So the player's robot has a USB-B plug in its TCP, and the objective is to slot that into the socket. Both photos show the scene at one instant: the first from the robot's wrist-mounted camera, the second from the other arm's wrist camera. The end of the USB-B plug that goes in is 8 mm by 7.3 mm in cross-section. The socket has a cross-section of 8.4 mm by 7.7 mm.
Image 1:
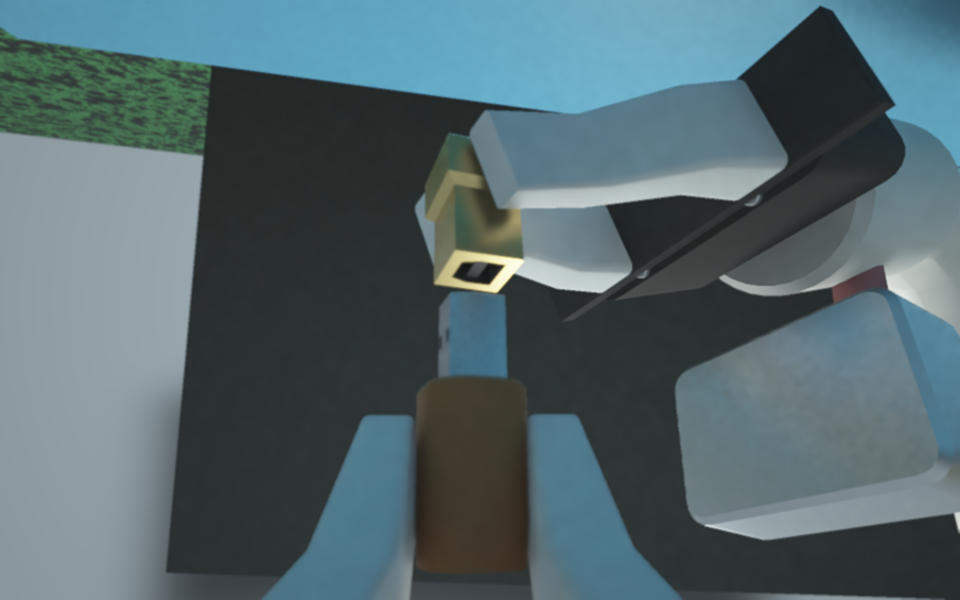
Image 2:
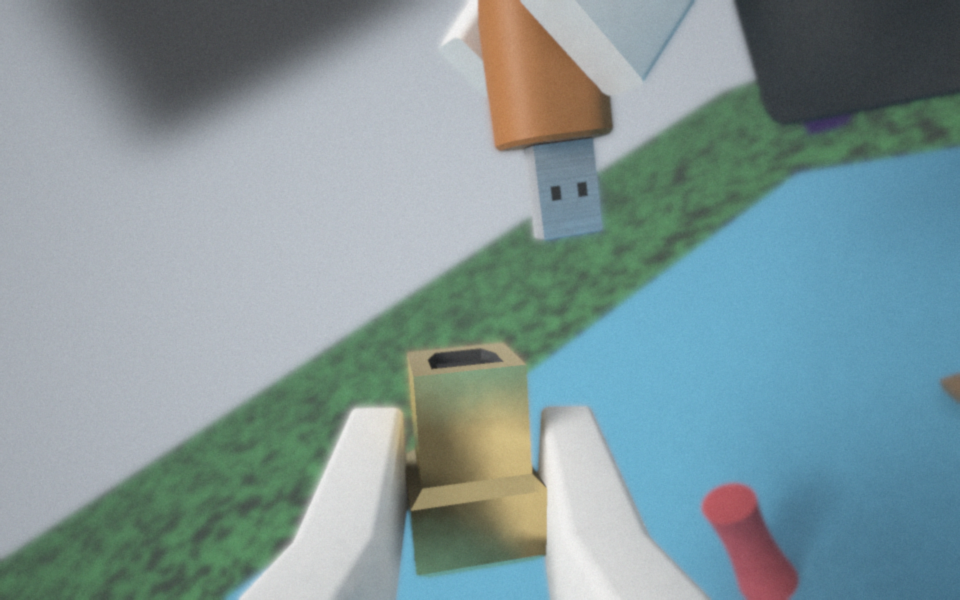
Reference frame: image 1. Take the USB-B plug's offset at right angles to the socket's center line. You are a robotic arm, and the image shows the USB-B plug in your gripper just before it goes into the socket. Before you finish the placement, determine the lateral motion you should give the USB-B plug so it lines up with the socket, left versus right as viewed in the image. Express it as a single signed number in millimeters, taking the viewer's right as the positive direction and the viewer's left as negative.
+1.2 mm

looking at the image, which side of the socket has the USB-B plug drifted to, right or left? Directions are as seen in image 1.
left

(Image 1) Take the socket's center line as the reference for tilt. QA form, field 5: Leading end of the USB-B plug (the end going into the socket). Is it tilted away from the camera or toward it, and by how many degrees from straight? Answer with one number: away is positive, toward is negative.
-5°

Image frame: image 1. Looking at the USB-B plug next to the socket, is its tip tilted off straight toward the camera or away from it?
Its tip is tilted off toward the camera.

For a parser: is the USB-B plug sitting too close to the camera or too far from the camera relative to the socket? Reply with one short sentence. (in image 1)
It is too close to the camera.

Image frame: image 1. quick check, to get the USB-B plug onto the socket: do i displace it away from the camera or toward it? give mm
away from the camera, 17.1 mm

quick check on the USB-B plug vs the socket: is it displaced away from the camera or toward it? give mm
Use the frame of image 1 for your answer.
toward the camera, 17.1 mm
